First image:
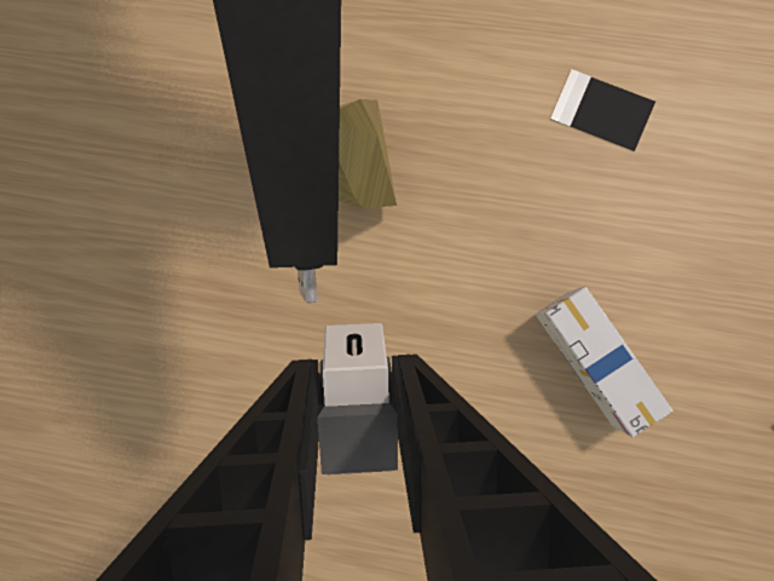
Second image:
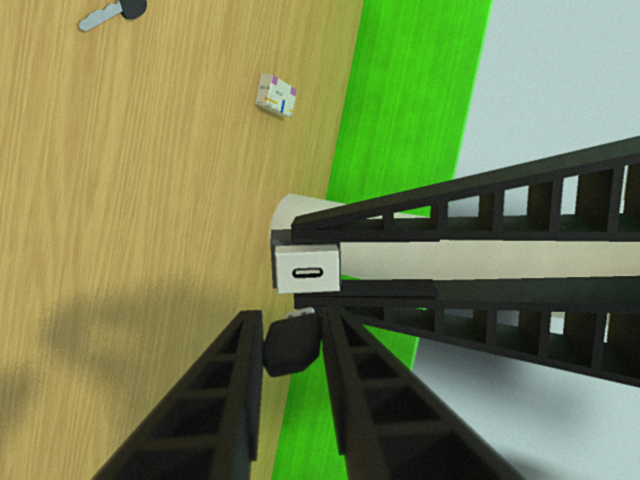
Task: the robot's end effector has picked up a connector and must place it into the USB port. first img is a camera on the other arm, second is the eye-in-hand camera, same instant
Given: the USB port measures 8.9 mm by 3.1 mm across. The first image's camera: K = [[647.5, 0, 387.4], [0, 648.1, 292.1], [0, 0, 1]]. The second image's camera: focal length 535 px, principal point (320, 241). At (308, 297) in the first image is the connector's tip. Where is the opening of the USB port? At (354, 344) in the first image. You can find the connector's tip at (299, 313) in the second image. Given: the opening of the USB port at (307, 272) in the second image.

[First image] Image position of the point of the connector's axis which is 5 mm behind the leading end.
(306, 272)
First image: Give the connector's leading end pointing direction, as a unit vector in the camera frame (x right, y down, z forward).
[0.06, 0.95, 0.29]
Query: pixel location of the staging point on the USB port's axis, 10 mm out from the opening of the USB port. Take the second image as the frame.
(309, 284)
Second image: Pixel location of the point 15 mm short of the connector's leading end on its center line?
(293, 340)
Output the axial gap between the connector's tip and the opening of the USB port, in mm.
9.2
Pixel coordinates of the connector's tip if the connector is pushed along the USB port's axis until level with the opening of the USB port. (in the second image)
(298, 301)
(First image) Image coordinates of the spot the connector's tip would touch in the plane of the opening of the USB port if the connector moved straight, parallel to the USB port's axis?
(311, 339)
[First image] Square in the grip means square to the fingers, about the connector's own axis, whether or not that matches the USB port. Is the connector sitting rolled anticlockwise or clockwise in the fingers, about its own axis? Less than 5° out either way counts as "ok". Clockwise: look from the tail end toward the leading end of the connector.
anticlockwise
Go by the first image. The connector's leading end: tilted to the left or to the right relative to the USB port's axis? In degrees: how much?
2° right
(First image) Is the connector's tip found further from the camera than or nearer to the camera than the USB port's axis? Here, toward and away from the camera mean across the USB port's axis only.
further
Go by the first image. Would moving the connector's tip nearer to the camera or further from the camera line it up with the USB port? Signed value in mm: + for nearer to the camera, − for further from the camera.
3.2
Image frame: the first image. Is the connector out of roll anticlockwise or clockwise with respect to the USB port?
anticlockwise
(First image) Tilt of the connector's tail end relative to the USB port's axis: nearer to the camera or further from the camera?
further
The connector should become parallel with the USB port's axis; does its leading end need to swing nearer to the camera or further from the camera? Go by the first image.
further
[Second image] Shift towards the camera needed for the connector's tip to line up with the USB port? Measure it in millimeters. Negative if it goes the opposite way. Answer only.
8.1
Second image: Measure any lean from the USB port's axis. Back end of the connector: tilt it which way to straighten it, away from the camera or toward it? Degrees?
Toward the camera, 2°
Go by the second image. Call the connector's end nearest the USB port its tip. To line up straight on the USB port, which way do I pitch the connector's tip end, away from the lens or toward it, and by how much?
Away from the lens, 2°
